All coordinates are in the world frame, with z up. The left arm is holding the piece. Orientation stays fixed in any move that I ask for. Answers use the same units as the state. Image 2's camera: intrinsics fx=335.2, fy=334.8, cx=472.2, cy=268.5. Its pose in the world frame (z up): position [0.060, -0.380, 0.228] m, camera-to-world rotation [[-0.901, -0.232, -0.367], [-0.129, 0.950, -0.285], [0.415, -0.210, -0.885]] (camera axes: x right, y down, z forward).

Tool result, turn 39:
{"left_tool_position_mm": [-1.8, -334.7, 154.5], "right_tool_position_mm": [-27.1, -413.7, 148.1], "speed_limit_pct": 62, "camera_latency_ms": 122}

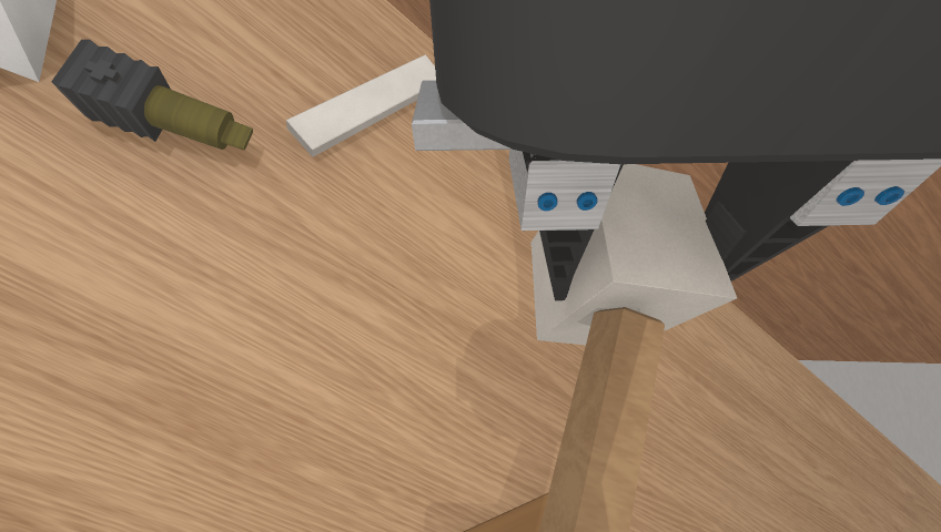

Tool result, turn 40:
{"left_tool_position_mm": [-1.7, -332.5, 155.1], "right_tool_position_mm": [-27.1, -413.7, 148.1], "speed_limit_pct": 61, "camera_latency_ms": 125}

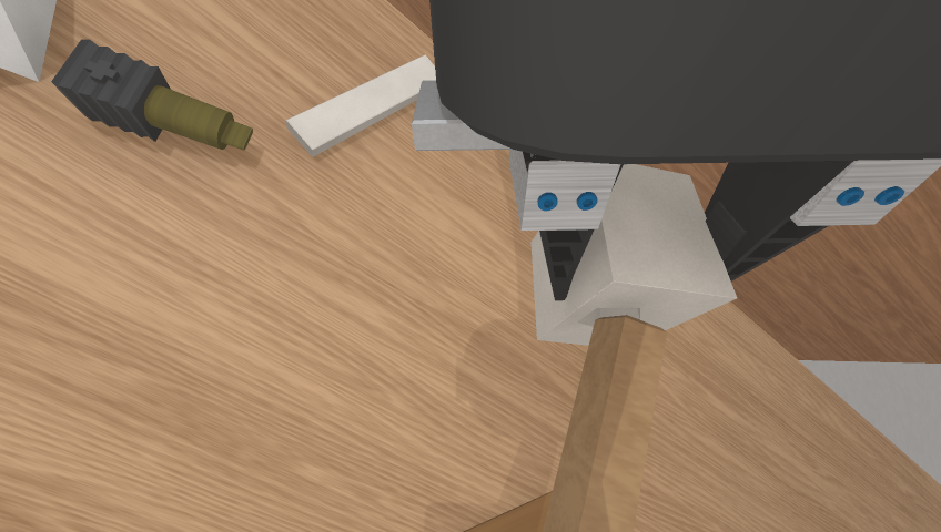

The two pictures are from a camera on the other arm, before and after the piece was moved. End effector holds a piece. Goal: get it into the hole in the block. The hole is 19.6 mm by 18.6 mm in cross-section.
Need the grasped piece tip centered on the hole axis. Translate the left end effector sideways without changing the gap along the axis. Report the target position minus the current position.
[-1.8, 2.0, -8.1]
